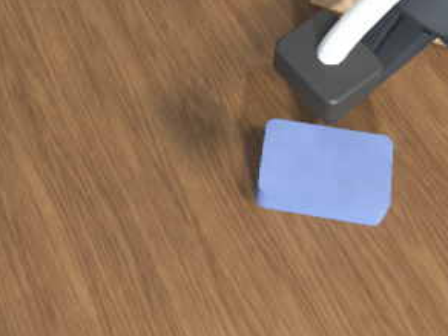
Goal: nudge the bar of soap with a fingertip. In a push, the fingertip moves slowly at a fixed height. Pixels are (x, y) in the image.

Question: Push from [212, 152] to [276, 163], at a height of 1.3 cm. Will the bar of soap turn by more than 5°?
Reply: No
